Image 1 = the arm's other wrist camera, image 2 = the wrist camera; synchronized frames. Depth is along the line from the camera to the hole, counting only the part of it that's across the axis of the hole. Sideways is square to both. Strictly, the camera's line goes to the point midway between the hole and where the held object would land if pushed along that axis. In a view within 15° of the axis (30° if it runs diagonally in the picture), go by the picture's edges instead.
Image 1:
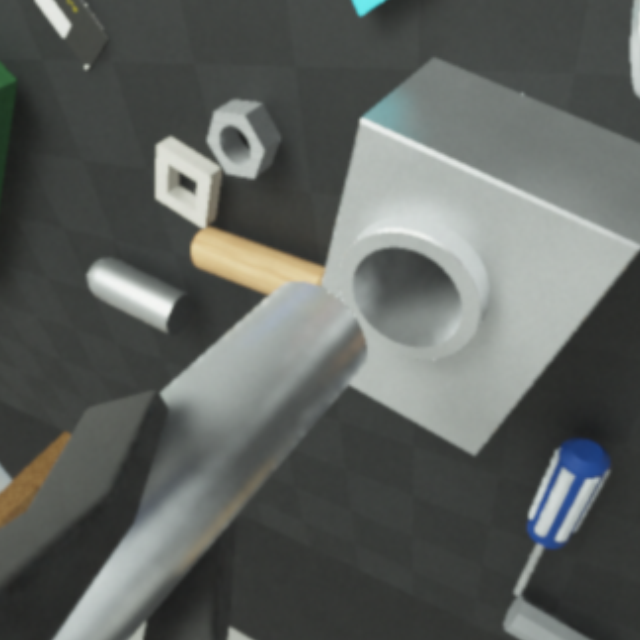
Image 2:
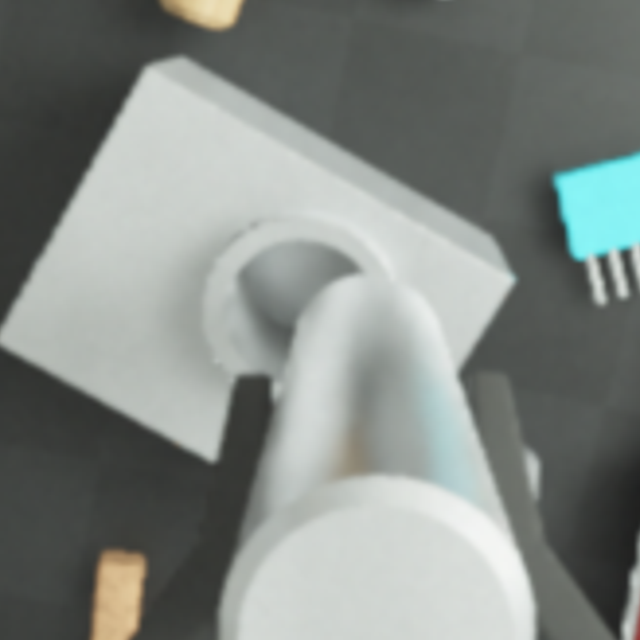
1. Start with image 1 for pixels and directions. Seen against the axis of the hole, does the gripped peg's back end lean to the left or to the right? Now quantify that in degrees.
3.7 degrees left

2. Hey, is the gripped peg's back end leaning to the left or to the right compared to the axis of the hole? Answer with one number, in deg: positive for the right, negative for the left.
-3.7

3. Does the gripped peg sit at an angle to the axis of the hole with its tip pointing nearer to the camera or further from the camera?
nearer

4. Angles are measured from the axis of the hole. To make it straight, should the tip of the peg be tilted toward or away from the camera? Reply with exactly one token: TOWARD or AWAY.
AWAY

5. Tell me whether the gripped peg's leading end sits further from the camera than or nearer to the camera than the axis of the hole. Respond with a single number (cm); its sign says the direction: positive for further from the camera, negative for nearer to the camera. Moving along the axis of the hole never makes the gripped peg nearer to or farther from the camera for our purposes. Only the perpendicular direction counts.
-0.67

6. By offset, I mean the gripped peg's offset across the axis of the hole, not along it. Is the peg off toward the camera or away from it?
toward

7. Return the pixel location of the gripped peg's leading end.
(321, 327)

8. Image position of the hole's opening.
(404, 300)

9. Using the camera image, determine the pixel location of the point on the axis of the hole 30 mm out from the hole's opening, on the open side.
(345, 380)

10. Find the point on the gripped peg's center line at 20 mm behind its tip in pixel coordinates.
(260, 389)

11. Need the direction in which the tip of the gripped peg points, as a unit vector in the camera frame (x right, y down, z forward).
[0.58, -0.63, 0.51]

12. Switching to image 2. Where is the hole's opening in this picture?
(301, 314)

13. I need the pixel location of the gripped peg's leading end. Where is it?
(367, 345)

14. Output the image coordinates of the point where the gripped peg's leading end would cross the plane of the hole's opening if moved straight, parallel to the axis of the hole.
(368, 299)

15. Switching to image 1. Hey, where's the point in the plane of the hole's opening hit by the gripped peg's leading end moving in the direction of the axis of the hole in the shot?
(383, 254)
